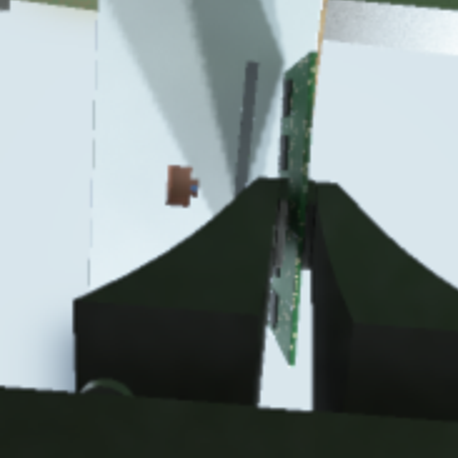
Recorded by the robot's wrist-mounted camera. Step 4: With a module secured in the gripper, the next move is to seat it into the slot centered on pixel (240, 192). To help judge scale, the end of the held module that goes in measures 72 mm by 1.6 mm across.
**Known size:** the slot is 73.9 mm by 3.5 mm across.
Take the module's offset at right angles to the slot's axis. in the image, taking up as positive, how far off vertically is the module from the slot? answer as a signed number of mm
-2.0 mm

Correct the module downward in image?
No

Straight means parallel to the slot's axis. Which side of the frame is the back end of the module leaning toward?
Right

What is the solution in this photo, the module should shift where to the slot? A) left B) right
A

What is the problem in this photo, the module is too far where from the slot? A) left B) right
B

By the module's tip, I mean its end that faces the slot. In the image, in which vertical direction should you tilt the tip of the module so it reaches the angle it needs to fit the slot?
Up

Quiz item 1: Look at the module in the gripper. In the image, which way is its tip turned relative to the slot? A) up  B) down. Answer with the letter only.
B

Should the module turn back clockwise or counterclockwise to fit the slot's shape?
clockwise

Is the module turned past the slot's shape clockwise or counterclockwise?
counterclockwise
